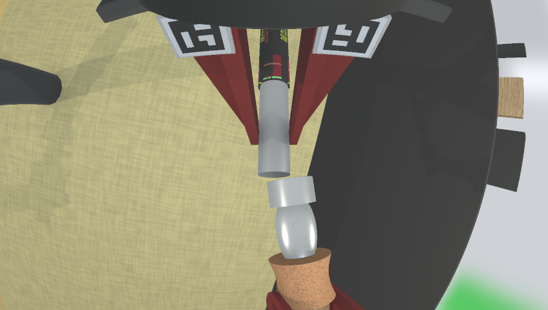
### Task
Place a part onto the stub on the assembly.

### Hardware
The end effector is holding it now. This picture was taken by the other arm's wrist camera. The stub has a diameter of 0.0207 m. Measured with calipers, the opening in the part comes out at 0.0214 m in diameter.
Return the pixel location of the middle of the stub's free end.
[274, 174]
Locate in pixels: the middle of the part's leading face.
[289, 179]
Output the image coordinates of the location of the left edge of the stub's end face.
[257, 174]
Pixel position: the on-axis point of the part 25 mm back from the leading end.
[294, 218]
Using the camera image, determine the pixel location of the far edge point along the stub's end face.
[274, 177]
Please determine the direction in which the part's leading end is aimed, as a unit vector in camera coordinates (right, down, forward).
[-0.13, -0.97, 0.19]
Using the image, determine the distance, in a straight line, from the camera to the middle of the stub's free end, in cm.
14.7 cm
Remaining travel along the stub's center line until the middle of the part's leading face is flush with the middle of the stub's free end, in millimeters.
3.4 mm
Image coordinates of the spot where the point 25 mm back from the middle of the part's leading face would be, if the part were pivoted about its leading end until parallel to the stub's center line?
[289, 219]
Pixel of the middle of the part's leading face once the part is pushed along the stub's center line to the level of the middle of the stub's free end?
[289, 174]
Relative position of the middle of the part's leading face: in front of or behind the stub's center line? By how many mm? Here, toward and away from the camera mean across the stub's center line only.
Unclear from this view: somewhere between 11.0 mm in front and 3.0 mm behind. A closer look or another angle would help.
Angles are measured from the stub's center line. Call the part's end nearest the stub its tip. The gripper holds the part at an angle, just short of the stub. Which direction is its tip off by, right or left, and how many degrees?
Left, 7.4 degrees
